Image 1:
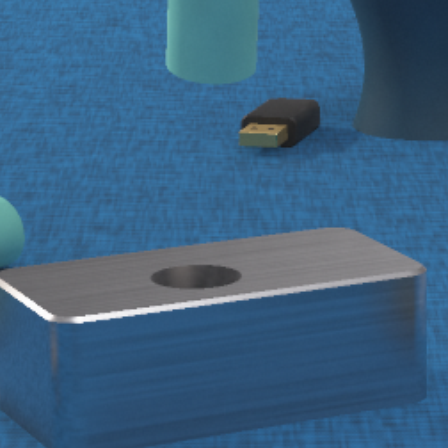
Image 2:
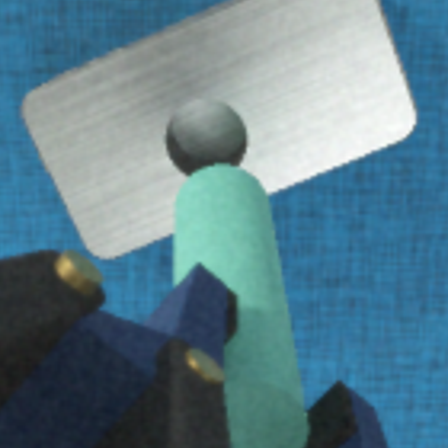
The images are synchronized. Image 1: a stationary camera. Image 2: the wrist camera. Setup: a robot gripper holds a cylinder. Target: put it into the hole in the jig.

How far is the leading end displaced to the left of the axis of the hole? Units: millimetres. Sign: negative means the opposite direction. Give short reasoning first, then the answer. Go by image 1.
Leading end at [211, 65], hole at [196, 276]
Gap along the axis ≈ 46.0 mm
Pushed straight in, it lands at [217, 283]
Its miss has a component of 21.3 px right
Scale that way ≈ 4.77 px/mm
Offset = 21.3 / 4.77 = 4.5 mm
Final answer: -4.5
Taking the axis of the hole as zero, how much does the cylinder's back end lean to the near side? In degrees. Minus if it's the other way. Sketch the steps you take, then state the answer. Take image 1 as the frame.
If it were straight, the cylinder would be seen about 79° from end-on
It's seen about 66° from end-on
Its back end leans 79 - 66 = 13° to the near side, so its leading end points to the far side
Final answer: 13
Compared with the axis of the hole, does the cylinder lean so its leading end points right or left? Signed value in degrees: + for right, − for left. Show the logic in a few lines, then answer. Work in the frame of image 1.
Leading end at [211, 65]
10 mm back along its center line: [212, 19]
If it were straight, that would be at [209, 16]
The difference has a component of 2.7 px right
At about 4.95 px/mm, that's 2.7 / 4.95 = 0.5 mm
Its back end leans asin(0.5 / 10) = 3° that way, so its leading end points left
Final answer: -3
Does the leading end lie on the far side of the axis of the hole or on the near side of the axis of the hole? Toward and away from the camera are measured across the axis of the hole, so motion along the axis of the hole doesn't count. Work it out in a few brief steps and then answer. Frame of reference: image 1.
Leading end at [211, 65], hole at [196, 276]
Gap along the axis ≈ 46.0 mm
Pushed straight in, it lands at [217, 283]
Its miss has a component of 6.9 px to the near side
Scale that way ≈ 1.25 px/mm
Offset = 6.9 / 1.25 = 5.5 mm
Final answer: near side
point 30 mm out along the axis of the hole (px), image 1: [191, 137]
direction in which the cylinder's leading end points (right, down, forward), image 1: [-0.08, 0.85, 0.52]
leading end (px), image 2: [222, 209]
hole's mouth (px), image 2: [206, 140]
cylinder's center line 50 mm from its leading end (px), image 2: [235, 358]
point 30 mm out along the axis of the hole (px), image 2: [201, 164]
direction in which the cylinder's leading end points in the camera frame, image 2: [-0.06, -0.57, 0.82]
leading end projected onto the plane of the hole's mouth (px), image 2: [225, 164]
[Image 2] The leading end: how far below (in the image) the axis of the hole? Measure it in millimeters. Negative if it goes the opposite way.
5.5
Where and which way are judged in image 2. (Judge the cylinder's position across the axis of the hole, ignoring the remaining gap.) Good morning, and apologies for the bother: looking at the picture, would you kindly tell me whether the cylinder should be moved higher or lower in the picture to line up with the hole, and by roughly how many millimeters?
Higher, by 5.5 mm
